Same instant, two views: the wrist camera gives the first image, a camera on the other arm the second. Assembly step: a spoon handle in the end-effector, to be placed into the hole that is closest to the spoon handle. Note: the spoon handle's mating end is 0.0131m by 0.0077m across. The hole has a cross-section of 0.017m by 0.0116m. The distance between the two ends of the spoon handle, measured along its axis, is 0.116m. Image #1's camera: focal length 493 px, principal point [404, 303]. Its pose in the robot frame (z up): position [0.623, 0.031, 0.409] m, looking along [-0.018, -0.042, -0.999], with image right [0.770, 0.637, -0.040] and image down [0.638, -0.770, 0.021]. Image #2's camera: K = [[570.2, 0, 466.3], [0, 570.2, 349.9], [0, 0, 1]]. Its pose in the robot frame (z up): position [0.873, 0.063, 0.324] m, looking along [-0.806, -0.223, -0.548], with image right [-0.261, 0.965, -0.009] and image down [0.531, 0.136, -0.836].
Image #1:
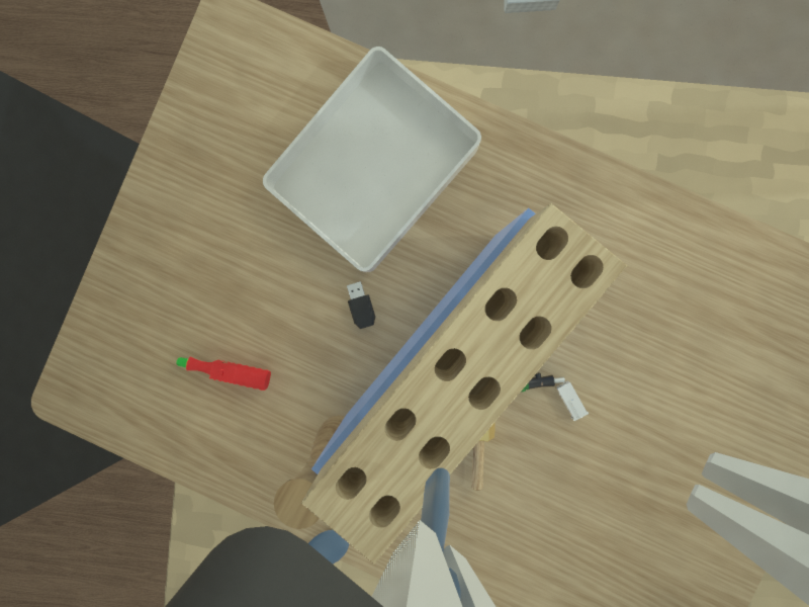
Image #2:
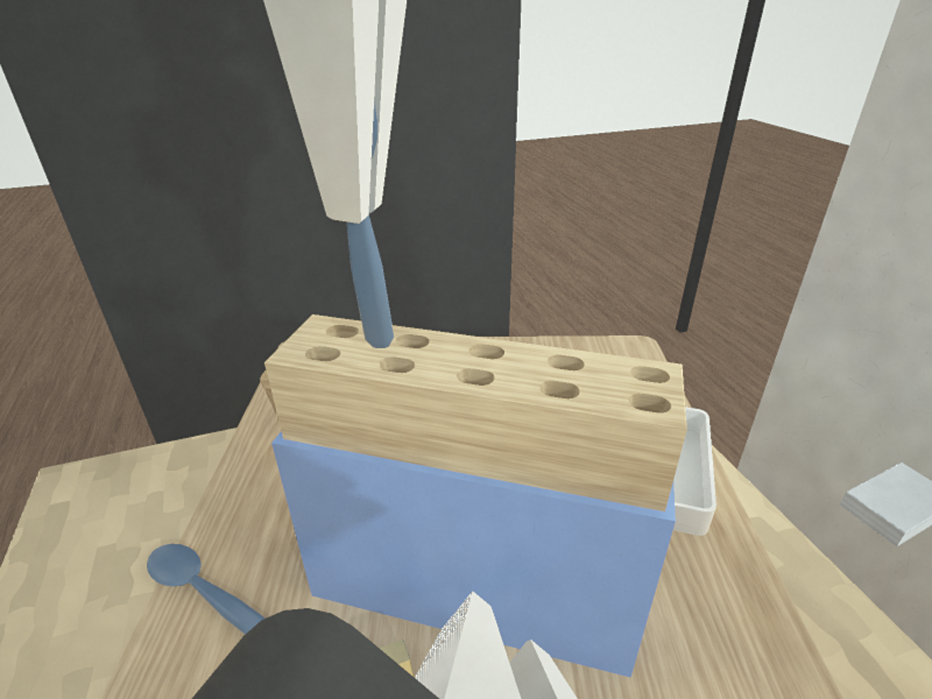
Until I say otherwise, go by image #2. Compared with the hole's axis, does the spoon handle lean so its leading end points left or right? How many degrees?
3 degrees right
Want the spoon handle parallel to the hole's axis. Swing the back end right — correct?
yes
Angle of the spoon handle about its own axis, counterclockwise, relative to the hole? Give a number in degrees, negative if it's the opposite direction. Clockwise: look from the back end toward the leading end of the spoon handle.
3
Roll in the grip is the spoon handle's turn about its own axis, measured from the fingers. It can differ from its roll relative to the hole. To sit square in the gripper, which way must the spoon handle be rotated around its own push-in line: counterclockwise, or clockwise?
It must be rotated clockwise, by 3 degrees.
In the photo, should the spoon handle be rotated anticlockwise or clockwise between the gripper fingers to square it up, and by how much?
It should be rotated 3° clockwise between the fingers.
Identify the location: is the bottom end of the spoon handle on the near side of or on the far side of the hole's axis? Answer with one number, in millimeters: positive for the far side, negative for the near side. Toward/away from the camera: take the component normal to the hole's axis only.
-2.9
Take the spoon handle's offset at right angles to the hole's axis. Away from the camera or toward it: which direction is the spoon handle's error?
Toward the camera.
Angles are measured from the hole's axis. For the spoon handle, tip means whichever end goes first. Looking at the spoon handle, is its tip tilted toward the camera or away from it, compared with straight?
toward
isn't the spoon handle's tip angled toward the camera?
yes
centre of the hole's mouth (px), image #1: [434, 452]
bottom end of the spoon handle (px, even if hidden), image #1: [437, 477]
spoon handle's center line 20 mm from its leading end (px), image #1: [436, 497]
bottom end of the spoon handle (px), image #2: [380, 345]
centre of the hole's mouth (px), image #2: [396, 364]
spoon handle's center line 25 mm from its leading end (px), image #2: [371, 294]
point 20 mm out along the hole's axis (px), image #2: [393, 327]
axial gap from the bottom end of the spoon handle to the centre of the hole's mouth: 13.1 mm
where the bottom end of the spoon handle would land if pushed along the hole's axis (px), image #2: [383, 369]
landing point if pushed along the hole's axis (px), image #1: [436, 466]
